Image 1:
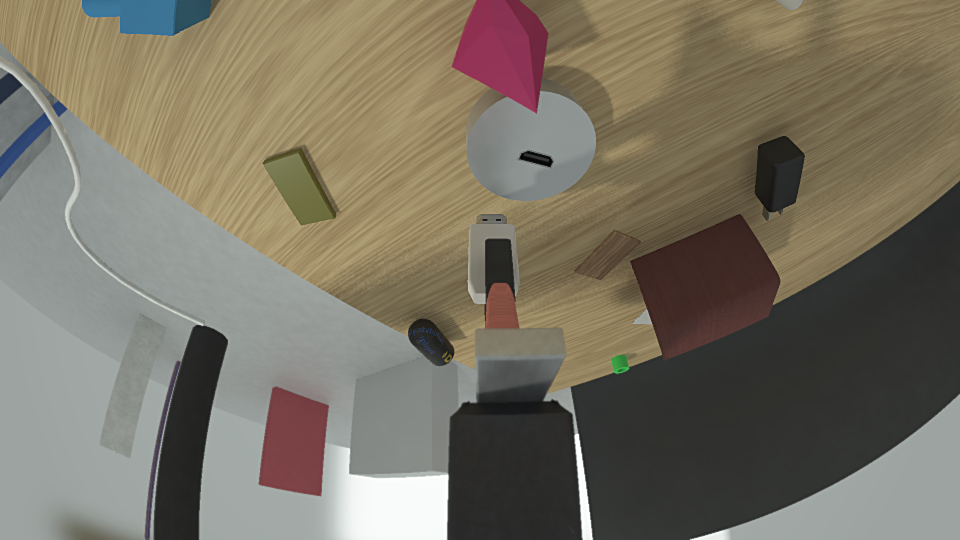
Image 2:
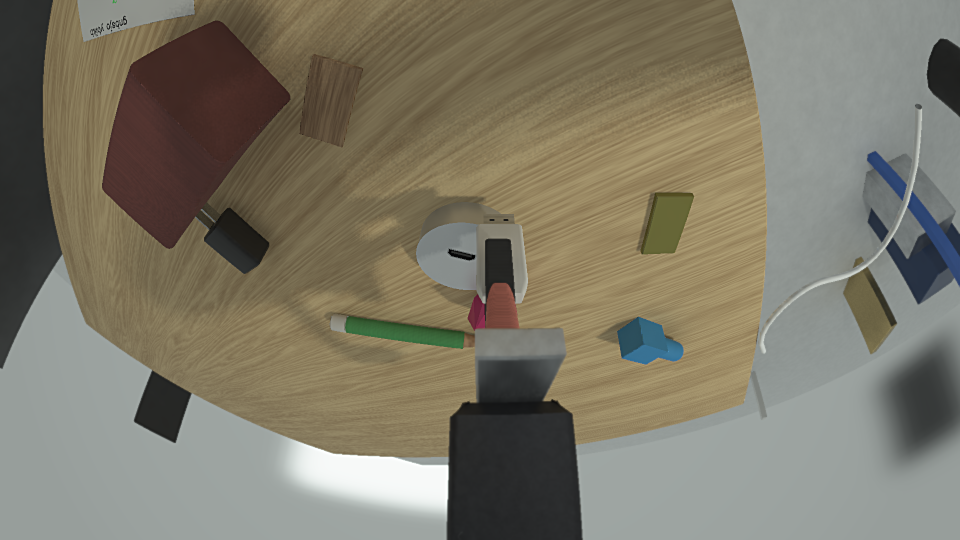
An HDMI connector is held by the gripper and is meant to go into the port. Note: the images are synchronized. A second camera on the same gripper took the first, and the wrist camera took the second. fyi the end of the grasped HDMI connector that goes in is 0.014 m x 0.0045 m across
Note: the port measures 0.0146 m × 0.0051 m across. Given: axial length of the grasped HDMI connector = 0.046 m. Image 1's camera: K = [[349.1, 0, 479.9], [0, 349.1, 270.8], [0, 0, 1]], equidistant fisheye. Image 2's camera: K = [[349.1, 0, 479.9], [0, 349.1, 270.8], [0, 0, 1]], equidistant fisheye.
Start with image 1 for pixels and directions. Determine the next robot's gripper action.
Swing the HDMI connector's tail end 3° right, pivoting on its tip. Twist it 16° clockwise, as seen from its tail end. Move the HDMI connector 24.8 mm right and 25.5 mm closer to the camera. Then slide it straight in.
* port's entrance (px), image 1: (537, 158)
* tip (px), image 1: (491, 217)
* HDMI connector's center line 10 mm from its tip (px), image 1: (491, 232)
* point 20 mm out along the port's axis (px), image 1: (546, 187)
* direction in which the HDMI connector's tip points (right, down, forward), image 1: [0.00, -0.77, 0.63]
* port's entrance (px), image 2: (461, 255)
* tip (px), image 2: (498, 217)
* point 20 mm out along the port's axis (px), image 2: (457, 284)
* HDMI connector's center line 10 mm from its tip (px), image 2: (499, 232)
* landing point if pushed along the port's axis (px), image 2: (498, 213)
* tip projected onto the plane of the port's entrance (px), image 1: (490, 213)
